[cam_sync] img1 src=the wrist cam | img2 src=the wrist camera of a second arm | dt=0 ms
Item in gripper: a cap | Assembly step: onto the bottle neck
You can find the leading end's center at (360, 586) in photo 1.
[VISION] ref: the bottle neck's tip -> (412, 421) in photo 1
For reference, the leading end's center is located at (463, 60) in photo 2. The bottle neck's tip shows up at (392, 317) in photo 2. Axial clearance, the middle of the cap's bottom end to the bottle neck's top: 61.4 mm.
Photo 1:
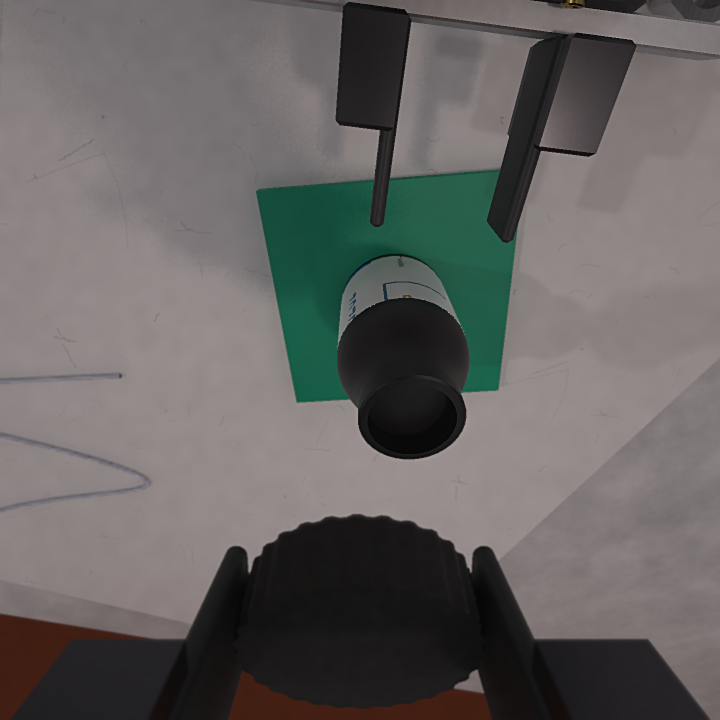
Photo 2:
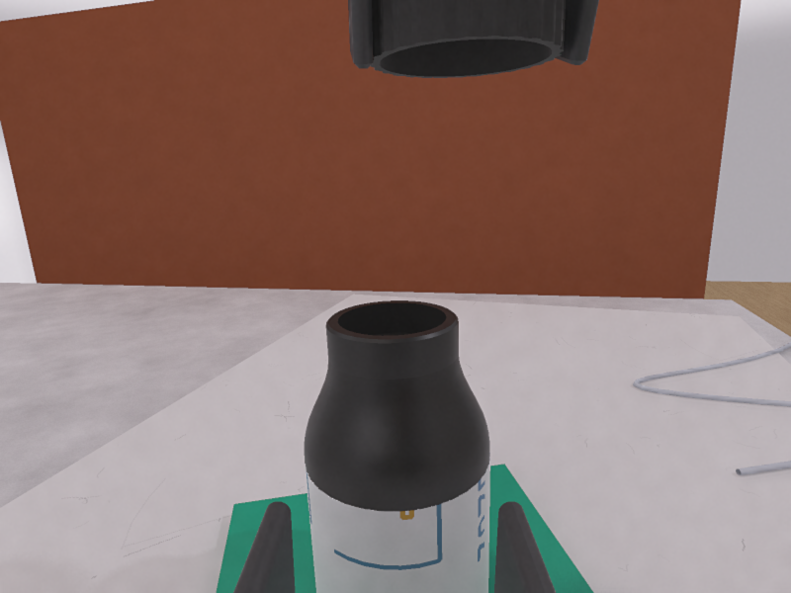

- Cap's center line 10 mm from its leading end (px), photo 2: (463, 10)
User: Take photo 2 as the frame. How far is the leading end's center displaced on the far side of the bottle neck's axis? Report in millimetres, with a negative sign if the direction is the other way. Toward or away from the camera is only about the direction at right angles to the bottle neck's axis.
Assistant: -8.0
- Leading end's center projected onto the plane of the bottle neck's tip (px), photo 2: (463, 325)
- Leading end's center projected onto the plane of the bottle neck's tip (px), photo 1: (360, 394)
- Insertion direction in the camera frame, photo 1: [0.00, -0.52, 0.85]
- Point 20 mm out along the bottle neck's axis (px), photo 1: (419, 466)
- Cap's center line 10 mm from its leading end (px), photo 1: (360, 644)
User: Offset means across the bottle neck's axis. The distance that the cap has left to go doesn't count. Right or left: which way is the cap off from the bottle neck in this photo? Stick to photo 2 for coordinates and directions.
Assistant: It's off to the right.
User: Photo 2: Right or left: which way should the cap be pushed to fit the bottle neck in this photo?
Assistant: It should be pushed to the left.
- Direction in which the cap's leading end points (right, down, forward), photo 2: [0.04, 0.97, 0.24]
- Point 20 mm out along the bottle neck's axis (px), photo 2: (389, 243)
